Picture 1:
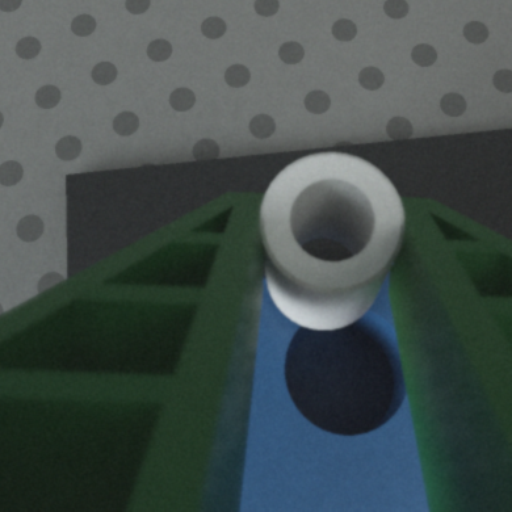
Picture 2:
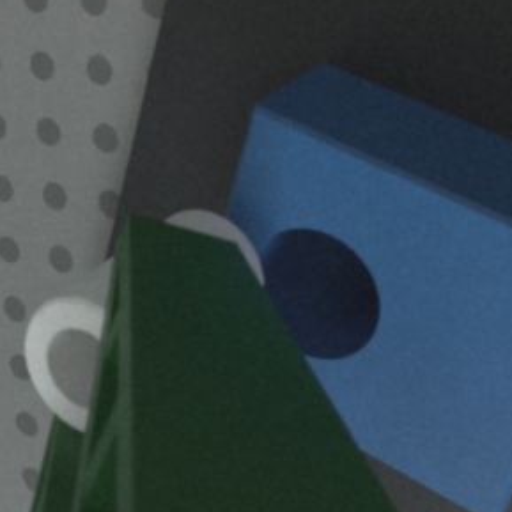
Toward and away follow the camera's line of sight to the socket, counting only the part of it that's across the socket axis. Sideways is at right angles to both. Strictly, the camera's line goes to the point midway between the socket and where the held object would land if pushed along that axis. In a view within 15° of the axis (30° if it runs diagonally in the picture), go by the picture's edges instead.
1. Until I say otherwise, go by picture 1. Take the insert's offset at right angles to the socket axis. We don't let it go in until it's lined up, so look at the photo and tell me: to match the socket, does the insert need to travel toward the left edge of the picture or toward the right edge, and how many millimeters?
Toward the right edge, 3.3 mm

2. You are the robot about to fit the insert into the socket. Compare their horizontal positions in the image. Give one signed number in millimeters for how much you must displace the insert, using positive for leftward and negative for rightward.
-3.3 mm

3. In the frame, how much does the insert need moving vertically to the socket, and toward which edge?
13.5 mm, toward the bottom edge

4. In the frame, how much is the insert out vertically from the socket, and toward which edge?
13.5 mm, toward the top edge

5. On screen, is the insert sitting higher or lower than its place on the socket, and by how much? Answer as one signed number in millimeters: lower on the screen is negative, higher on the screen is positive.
+13.5 mm
